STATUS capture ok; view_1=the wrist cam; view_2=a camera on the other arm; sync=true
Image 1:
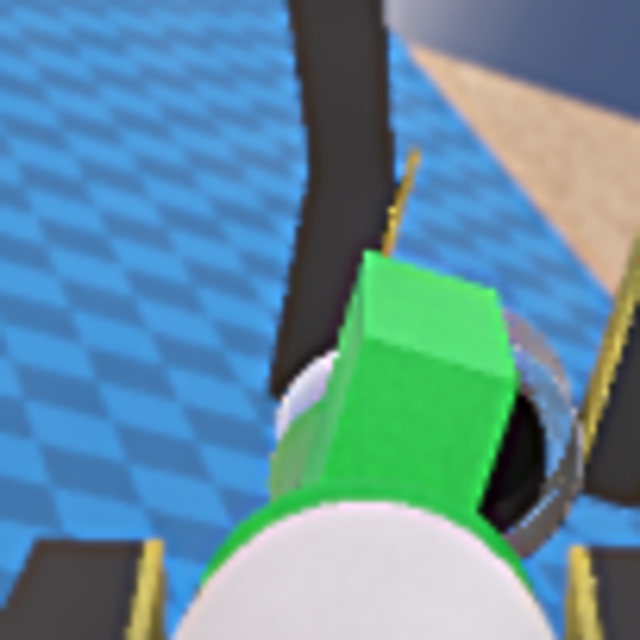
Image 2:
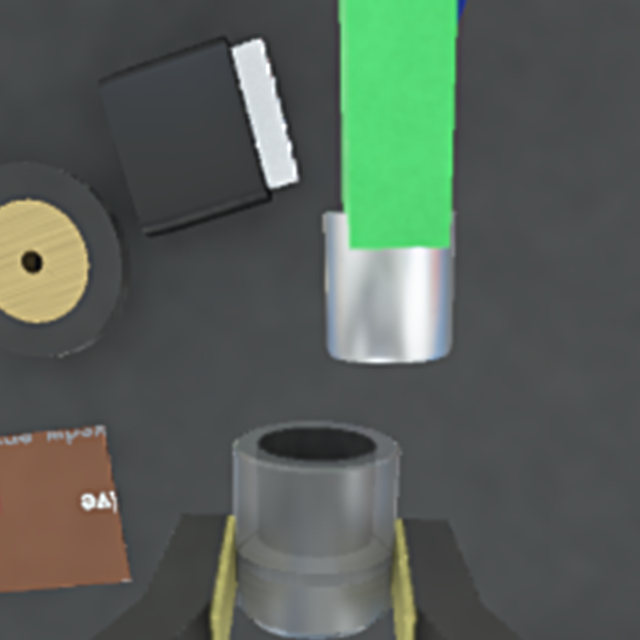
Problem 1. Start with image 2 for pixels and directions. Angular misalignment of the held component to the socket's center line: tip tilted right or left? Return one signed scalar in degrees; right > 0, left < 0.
3

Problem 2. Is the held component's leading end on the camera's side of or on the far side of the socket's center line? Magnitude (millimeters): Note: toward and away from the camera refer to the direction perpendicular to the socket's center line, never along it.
Camera's side, 1.5 mm
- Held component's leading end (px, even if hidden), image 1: (368, 435)
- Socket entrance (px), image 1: (460, 458)
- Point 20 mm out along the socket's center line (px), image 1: (461, 508)
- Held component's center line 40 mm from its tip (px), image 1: (366, 586)
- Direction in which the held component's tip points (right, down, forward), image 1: [-0.02, -0.40, 0.92]
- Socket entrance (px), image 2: (316, 443)
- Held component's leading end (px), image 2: (389, 352)
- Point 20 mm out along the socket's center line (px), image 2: (320, 279)
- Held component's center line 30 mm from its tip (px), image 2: (390, 69)
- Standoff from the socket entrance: 12.0 mm
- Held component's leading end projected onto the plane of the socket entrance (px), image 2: (383, 448)
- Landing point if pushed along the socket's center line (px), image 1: (373, 409)
